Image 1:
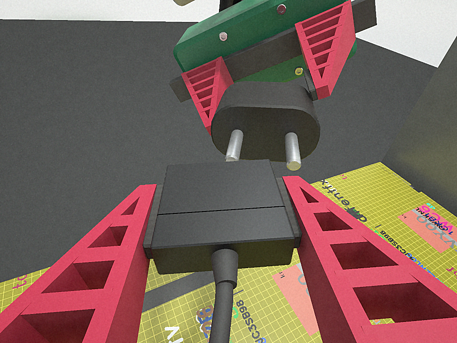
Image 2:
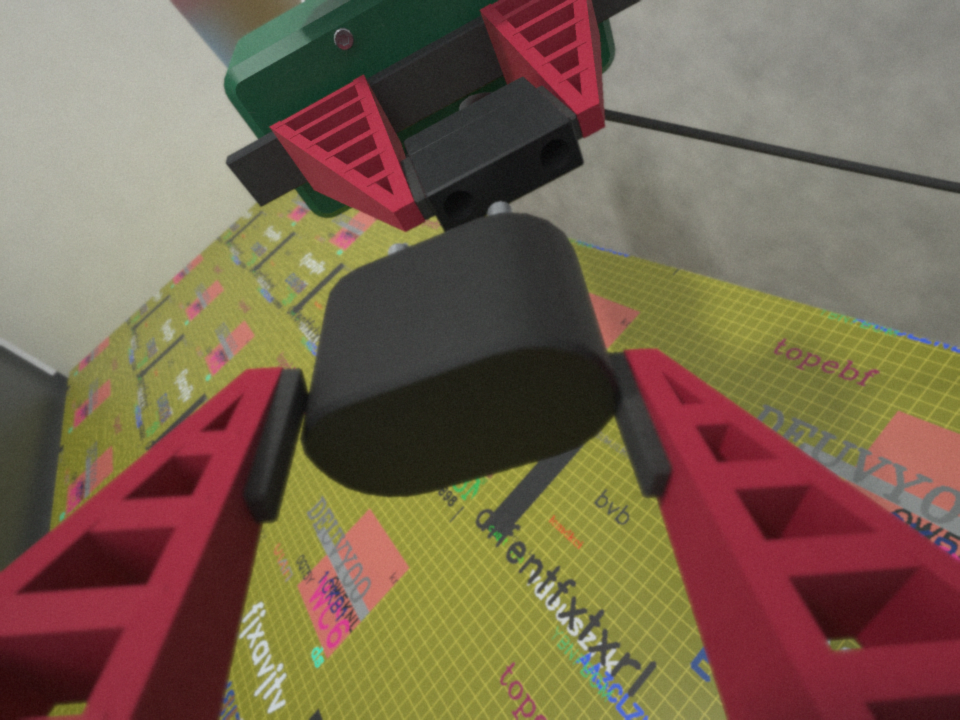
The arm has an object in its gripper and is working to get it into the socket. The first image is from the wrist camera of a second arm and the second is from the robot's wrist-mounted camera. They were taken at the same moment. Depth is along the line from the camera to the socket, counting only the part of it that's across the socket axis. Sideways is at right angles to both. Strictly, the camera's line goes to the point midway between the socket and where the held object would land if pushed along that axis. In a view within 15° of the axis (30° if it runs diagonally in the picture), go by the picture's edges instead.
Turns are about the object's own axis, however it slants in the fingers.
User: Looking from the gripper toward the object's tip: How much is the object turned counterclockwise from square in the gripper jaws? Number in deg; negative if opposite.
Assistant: 23
